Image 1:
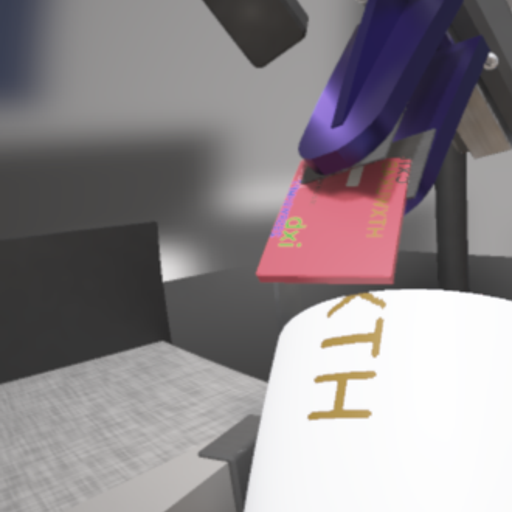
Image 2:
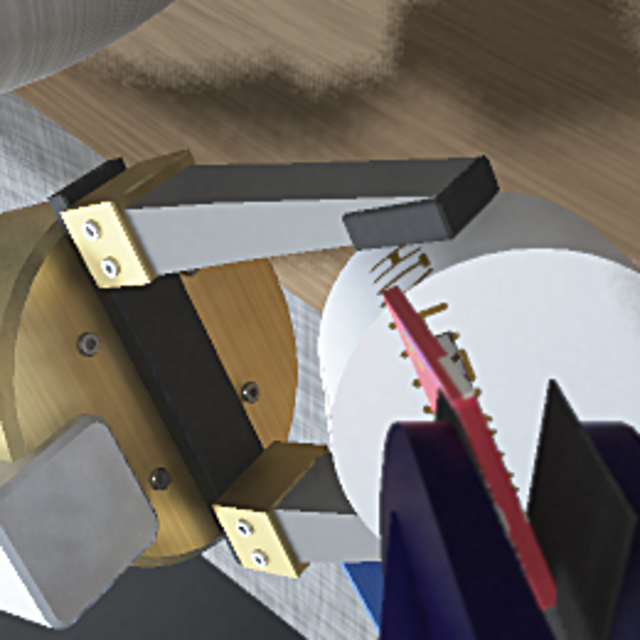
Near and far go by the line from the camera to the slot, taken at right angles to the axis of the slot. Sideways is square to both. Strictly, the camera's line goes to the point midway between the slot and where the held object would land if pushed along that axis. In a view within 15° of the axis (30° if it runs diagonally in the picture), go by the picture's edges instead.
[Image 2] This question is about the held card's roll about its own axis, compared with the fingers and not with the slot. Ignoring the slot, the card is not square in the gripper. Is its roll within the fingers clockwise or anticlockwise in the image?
Anticlockwise
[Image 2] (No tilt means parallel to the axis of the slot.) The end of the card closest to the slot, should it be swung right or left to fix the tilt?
It should be swung right.
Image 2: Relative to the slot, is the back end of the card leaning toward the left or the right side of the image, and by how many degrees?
Toward the right side, 5.5 degrees
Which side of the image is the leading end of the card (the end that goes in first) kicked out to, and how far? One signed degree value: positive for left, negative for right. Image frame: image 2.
5.5°
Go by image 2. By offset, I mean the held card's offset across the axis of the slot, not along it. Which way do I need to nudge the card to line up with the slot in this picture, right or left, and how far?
Right, 4 mm
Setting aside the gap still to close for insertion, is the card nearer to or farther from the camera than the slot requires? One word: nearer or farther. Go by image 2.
nearer
